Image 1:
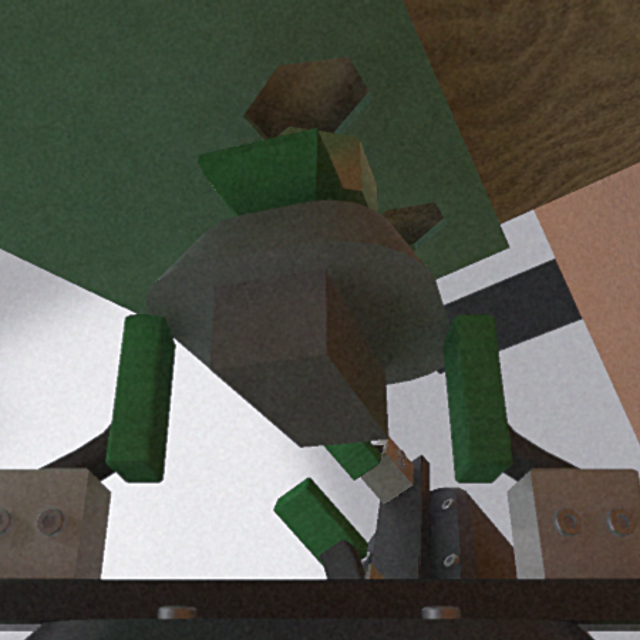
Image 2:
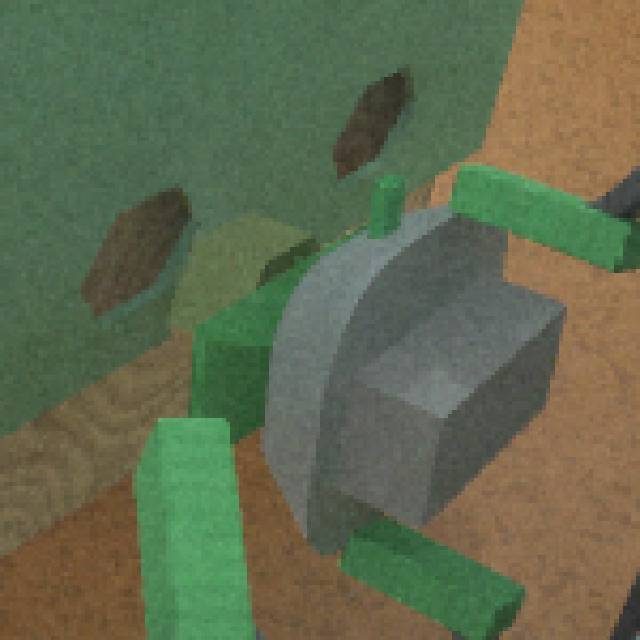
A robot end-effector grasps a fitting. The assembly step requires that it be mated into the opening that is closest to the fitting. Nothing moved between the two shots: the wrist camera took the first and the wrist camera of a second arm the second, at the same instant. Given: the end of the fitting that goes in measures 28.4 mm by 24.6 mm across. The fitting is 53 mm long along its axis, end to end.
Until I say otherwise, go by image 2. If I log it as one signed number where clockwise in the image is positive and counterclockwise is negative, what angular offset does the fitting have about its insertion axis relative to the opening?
8°

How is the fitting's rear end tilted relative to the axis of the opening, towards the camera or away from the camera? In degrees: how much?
towards, 4°

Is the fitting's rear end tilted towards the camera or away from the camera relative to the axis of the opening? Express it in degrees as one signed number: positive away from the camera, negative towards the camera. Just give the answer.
-4

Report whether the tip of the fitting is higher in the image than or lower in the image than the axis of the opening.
higher

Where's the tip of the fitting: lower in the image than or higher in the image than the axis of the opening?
higher

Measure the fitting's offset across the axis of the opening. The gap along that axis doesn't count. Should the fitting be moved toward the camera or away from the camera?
away from the camera

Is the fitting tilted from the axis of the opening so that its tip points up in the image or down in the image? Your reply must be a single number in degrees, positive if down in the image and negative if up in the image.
13

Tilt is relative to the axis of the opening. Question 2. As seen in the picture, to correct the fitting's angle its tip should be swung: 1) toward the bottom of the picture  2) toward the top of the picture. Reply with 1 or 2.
2
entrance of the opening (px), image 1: [309, 107]
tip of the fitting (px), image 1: [310, 170]
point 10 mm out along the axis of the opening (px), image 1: [320, 142]
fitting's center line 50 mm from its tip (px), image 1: [311, 394]
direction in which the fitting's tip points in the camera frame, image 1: [0.00, -0.90, 0.43]
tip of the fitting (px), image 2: [216, 290]
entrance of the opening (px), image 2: [141, 256]
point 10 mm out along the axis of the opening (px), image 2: [182, 288]
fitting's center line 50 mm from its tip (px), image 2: [483, 404]
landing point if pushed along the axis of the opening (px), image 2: [148, 238]
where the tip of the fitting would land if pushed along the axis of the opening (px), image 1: [292, 111]
